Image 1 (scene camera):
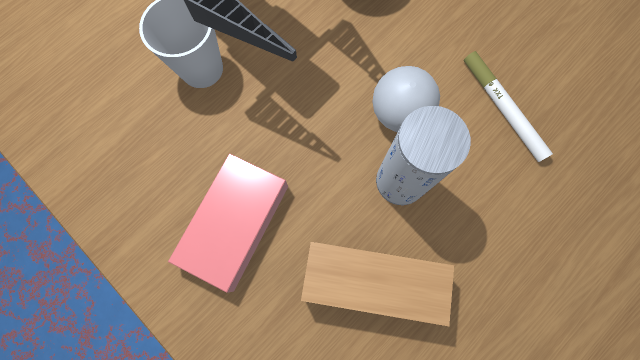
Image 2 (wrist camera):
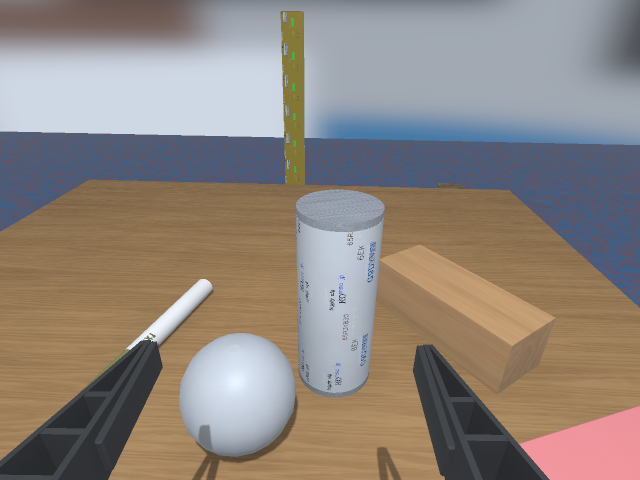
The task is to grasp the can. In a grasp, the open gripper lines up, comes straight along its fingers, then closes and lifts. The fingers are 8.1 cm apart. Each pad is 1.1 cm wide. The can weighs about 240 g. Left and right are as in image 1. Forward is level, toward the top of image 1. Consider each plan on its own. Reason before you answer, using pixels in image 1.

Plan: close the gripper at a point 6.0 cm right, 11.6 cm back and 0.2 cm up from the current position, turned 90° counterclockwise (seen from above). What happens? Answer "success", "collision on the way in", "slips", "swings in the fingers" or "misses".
Open fingertips: (372, 122) and (458, 194)
Their height above the table: 13.6 cm
Way in: clear.
The fingers overlap it by 0.4 cm from their tips.
They meet a corner or a slope.
That's too steep for friction to hold.
Answer: slips

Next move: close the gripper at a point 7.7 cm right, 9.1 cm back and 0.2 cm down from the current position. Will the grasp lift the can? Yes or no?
Open fingertips: (400, 165) and (468, 92)
Their height above the table: 13.1 cm
Way in: clear.
The fingers overlap it by 2.1 cm from their tips.
Width at the pads: 5.1 cm
Once gripped, the pads press on it about 15° from head-on.
Weight: about 240 g
Center of mass: (414, 163)
The pads can hold that.
Answer: Yes

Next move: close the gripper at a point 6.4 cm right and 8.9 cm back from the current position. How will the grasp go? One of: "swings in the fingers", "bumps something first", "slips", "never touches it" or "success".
Open fingertips: (381, 161) and (451, 87)
Their height above the table: 13.3 cm
Way in: clear.
The fingers overlap it by 0.9 cm from their tips.
They meet a corner or a slope.
That's too steep for friction to hold.
Answer: slips

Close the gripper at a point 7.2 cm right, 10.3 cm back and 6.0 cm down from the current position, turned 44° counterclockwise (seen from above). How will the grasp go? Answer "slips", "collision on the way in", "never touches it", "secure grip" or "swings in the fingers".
Open fingertips: (408, 121) and (414, 208)
Their height above the table: 7.3 cm
Way in: clear.
The fingers overlap it by 2.2 cm from their tips.
Width at the pads: 5.1 cm
Once gripped, the pads press on it about 10° from head-on.
Weight: about 240 g
Center of mass: (414, 163)
The pads can hold that.
Answer: secure grip

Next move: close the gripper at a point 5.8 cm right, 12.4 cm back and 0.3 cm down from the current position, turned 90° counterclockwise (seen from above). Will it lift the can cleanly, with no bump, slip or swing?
Open fingertips: (369, 134) and (454, 206)
Their height above the table: 13.1 cm
Way in: clear.
Between the pads: nothing. They close 0.2 cm short of it.
Answer: No.
